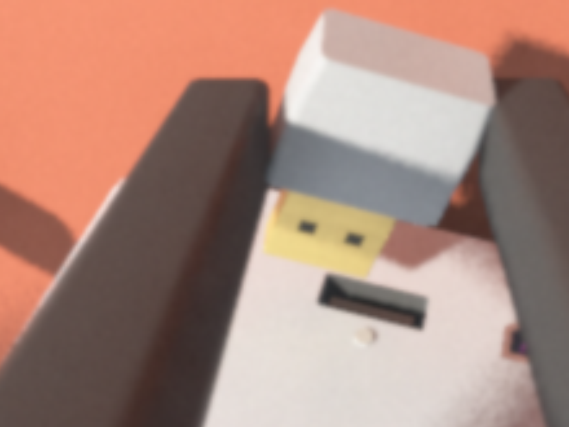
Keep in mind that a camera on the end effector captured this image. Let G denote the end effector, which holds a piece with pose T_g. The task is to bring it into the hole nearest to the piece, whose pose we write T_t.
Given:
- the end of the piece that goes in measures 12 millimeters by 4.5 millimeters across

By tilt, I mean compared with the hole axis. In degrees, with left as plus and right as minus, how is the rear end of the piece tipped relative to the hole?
-14°
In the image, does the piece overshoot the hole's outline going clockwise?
No.
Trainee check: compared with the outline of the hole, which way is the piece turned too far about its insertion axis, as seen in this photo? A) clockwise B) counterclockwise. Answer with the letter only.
B
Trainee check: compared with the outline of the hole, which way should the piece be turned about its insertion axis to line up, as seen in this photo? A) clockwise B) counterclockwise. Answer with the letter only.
A
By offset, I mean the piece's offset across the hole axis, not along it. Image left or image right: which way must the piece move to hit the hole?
Image right
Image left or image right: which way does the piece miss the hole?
Image left
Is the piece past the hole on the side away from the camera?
Yes
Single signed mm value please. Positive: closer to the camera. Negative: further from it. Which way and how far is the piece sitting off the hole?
-1.1
